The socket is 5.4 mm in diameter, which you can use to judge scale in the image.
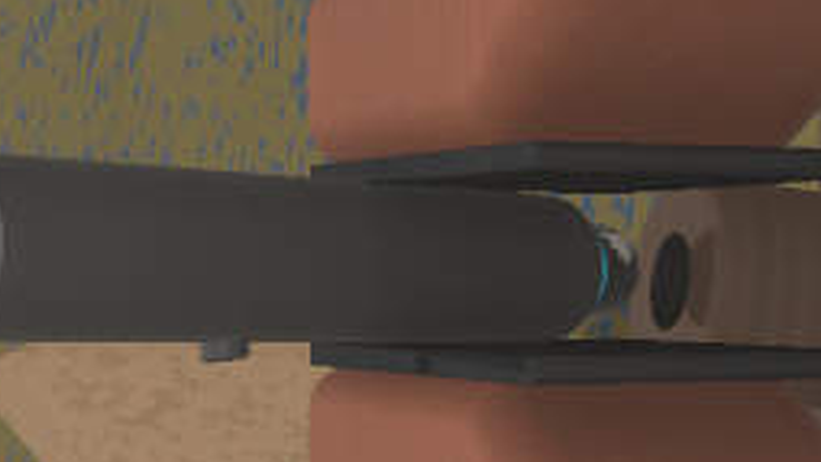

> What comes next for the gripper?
Tilt the grasped part's tail end 3° up in the image and 33° away from the camera, pivoting on its tip. Move the grasped part 1.2 mm away from the camera. Then guide it straight in.

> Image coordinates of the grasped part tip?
(611, 271)

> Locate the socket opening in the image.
(670, 281)

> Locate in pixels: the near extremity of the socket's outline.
(689, 283)

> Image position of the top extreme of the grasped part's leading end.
(614, 236)

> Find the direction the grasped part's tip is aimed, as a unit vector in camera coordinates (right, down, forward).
[0.42, 0.02, 0.91]

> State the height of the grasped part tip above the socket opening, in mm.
3.9 mm

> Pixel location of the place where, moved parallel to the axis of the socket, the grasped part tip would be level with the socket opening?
(678, 280)
